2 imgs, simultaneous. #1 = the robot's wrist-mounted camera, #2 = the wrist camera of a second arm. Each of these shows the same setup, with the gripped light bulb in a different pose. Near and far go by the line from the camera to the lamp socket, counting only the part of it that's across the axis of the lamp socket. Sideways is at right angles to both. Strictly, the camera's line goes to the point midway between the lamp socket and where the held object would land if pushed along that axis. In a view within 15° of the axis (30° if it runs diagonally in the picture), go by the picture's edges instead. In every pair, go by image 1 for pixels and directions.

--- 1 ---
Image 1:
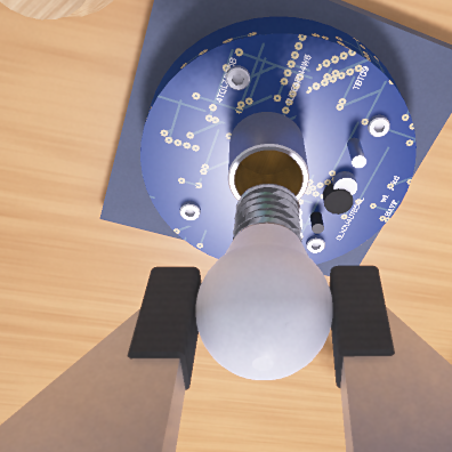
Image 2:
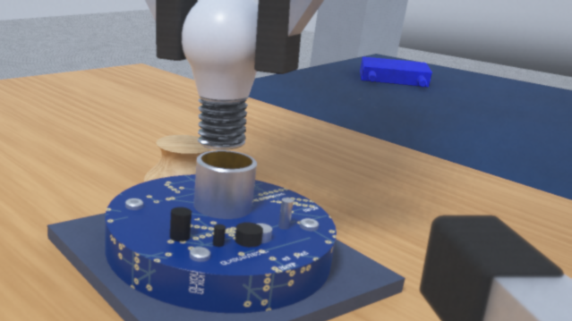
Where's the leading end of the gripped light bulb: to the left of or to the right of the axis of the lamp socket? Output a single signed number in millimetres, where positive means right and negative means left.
-0.4

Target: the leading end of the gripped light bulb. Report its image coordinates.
(268, 209)

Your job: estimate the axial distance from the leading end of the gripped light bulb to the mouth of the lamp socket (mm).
5.9

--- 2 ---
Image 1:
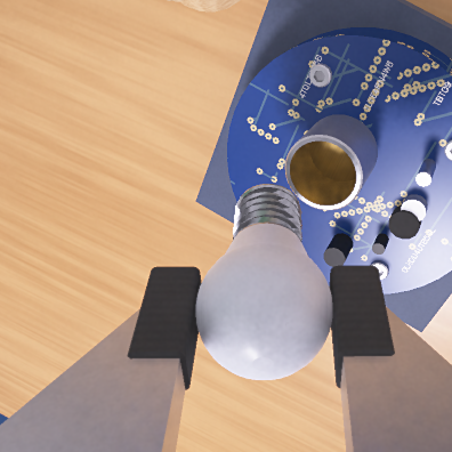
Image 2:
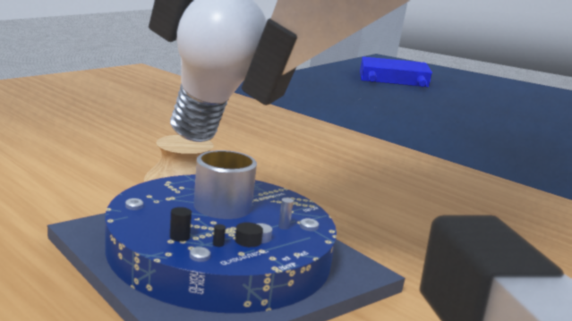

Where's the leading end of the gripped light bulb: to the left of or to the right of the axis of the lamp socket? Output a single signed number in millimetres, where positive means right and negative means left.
-4.1

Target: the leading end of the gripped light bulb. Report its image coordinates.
(268, 209)

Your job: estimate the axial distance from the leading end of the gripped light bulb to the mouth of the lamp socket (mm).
9.1

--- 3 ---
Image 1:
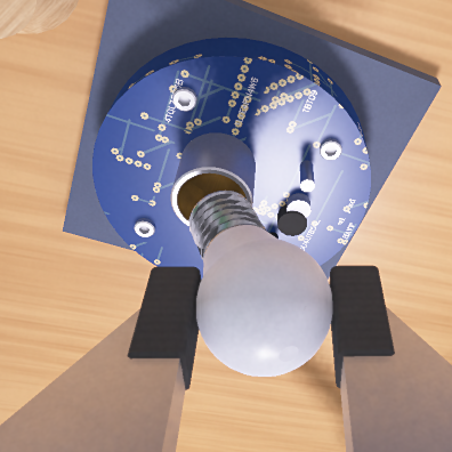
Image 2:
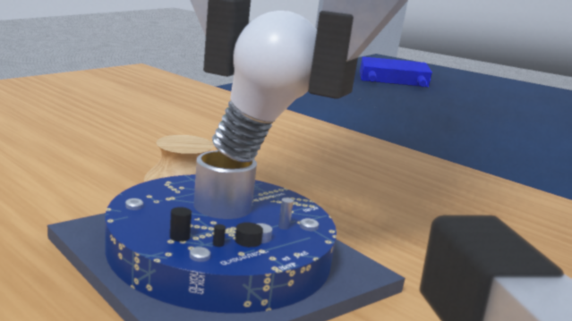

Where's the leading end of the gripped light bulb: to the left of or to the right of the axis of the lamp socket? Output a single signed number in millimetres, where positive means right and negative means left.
2.3

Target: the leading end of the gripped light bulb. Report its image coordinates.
(220, 217)

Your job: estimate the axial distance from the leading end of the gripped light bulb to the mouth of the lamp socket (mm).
4.1

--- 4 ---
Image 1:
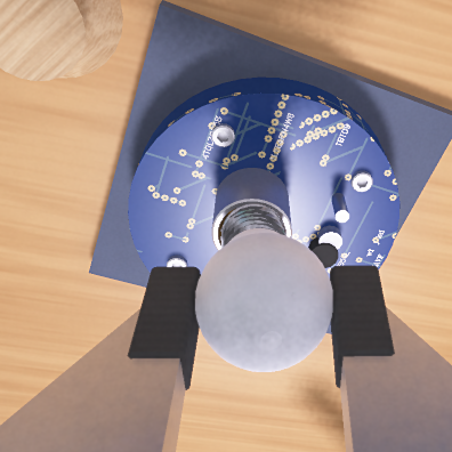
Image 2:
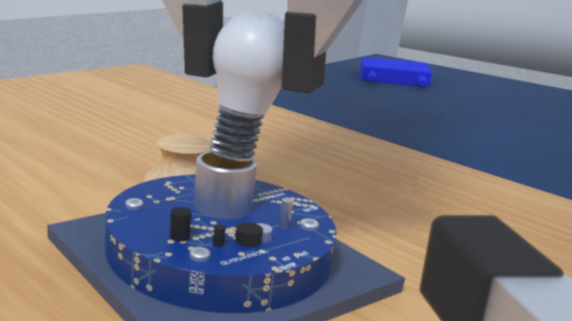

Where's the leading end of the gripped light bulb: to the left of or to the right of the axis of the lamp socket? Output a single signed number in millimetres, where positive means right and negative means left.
0.2

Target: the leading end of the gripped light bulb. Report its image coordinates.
(253, 231)

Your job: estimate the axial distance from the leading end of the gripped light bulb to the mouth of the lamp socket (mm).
1.3

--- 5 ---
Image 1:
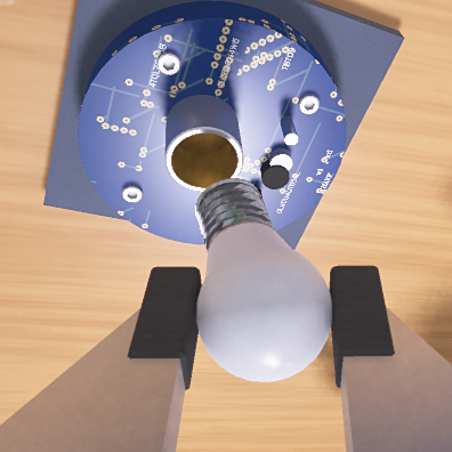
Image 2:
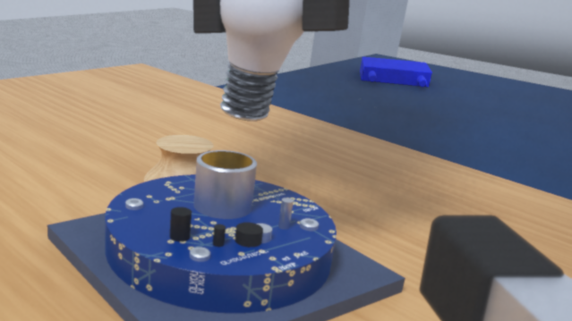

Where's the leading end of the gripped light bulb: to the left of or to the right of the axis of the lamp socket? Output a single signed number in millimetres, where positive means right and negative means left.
4.1

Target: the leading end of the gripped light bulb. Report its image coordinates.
(228, 202)

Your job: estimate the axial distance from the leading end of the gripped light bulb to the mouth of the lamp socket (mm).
15.4
